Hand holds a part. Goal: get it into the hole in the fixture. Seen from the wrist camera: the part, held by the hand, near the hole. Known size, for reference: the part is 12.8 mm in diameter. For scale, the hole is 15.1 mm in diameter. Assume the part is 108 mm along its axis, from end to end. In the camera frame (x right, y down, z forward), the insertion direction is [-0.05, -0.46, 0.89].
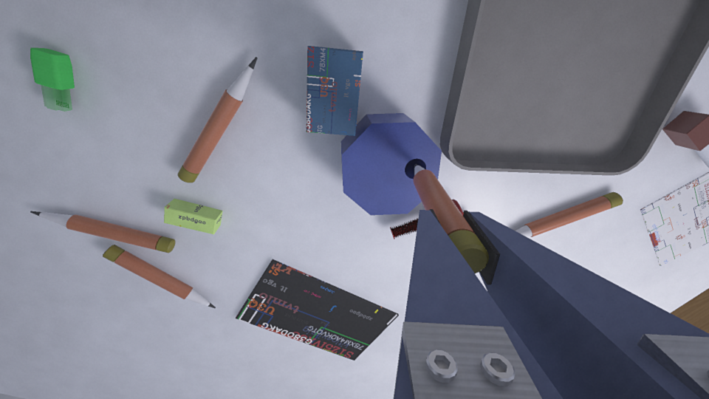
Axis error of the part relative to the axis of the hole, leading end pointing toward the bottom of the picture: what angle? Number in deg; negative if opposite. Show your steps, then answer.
Leading end at [415, 164]
50 mm back along its center line: [431, 193]
If it were straight, that would be at [440, 196]
The difference has a component of 3.5 px toward the top of the picture
At about 1.74 px/mm, that's 3.5 / 1.74 = 2.0 mm
Its rear end leans asin(2.0 / 50) = 2° that way, so its leading end points toward the bottom of the picture
=> 2
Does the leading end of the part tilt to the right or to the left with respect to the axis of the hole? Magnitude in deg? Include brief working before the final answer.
Leading end at [415, 164]
50 mm back along its center line: [431, 193]
If it were straight, that would be at [440, 196]
The difference has a component of 9.4 px to the left
At about 1.88 px/mm, that's 9.4 / 1.88 = 5.0 mm
Its rear end leans asin(5.0 / 50) = 6° that way, so its leading end points to the right
=> right, 6°
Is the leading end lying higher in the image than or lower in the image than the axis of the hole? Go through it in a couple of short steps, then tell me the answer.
Leading end at [415, 164], hole at [415, 169]
Gap along the axis ≈ 0.2 mm
Pushed straight in, it lands at [415, 164]
Its miss has a component of 4.3 px toward the top of the picture
Scale that way ≈ 1.38 px/mm
Offset = 4.3 / 1.38 = 3.1 mm
=> higher
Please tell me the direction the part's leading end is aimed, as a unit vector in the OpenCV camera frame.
[0.05, -0.42, 0.91]
